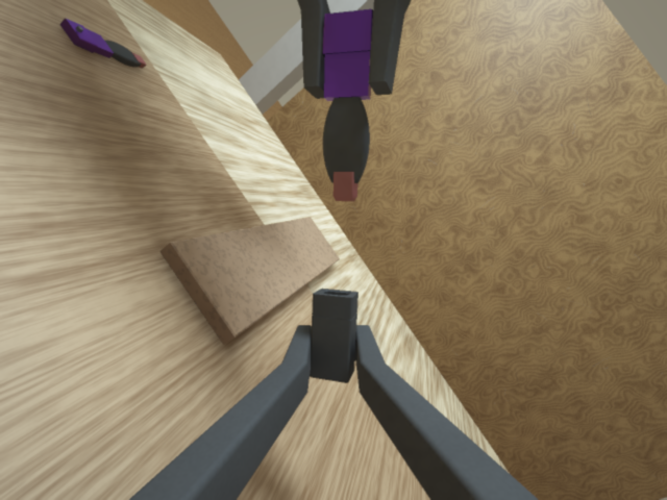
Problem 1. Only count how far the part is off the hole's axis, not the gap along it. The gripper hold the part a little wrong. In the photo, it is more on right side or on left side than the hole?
Right side
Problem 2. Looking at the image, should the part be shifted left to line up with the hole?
Yes
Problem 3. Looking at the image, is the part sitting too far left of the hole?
No
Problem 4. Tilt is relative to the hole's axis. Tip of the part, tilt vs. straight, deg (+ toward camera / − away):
-5°
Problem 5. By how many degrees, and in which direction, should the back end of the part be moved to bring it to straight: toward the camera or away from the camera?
5°, away from the camera
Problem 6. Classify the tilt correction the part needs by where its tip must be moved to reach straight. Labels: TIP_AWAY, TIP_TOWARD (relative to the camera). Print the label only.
TIP_TOWARD
